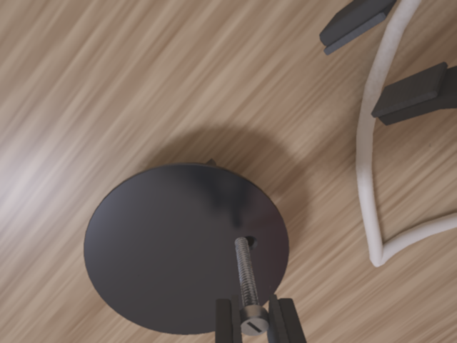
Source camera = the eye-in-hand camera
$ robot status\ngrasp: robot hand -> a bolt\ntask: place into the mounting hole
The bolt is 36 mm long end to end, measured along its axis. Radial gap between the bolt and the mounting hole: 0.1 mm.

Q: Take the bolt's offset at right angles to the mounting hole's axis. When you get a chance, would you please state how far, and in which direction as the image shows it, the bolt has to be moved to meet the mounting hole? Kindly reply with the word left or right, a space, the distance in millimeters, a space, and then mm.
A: right 3 mm

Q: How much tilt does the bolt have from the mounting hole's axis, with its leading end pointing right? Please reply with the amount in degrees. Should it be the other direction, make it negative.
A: +2

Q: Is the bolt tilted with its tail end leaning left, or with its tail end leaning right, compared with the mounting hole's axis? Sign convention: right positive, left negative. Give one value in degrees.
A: -2

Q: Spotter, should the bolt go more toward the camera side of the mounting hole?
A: No

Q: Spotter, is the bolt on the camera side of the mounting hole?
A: Yes

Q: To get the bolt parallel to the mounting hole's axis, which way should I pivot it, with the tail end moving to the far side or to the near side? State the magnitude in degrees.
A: 8° to the near side

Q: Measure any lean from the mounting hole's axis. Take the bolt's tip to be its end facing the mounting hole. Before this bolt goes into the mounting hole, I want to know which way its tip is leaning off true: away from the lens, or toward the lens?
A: Toward the lens

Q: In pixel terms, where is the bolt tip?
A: (241,241)

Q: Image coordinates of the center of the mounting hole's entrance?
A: (248,243)

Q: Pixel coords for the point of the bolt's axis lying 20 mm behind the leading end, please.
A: (247,282)

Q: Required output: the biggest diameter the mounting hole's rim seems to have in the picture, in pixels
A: 12

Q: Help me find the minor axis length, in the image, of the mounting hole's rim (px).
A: 10

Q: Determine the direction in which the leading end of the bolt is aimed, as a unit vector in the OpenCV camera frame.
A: [-0.05, -0.48, 0.87]

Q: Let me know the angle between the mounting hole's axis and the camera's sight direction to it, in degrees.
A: 36

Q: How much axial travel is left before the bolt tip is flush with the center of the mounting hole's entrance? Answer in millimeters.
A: 7 mm

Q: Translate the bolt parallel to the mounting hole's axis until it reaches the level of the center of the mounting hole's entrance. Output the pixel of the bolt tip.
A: (239,232)

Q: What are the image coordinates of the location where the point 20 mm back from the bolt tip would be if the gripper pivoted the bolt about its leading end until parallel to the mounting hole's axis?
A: (248,276)
